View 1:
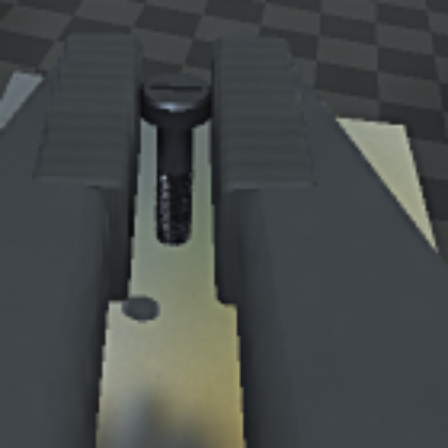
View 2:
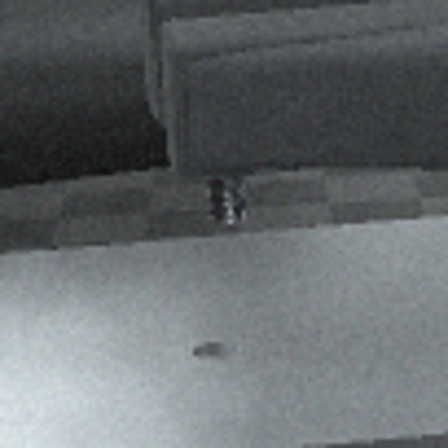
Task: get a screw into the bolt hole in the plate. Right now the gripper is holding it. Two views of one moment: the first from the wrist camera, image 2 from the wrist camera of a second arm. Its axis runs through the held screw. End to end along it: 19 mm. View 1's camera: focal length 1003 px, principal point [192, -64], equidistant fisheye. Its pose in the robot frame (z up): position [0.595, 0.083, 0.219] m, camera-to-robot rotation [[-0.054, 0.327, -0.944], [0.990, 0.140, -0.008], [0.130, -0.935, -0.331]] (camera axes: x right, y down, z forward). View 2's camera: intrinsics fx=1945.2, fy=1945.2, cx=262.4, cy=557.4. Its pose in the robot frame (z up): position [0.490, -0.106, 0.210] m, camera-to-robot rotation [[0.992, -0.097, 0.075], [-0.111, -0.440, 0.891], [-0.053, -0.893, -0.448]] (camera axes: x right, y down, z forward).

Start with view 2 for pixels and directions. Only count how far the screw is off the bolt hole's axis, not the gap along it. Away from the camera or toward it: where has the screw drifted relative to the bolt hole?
Away from it
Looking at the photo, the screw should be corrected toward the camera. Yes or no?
Yes
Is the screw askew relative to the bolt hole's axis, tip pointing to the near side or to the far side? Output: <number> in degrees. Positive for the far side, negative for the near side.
6
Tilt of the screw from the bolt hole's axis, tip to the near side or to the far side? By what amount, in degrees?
Far side, 6°
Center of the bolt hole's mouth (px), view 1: [140, 308]
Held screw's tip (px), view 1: [173, 236]
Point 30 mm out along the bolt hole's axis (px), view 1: [170, 92]
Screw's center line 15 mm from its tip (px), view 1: [175, 120]
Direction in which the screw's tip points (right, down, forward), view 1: [-0.02, 0.94, 0.33]
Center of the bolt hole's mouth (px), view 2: [215, 350]
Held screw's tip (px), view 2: [228, 217]
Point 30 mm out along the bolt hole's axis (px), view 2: [195, 57]
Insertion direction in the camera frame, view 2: [0.05, 0.89, 0.45]
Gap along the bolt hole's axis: 13 mm
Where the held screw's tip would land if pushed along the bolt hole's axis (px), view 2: [236, 340]
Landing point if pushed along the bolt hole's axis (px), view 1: [160, 323]
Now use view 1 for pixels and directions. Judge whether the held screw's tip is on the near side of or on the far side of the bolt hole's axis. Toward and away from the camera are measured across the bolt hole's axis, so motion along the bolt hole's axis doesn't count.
Near side
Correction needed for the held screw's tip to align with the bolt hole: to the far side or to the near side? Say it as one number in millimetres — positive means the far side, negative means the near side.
2
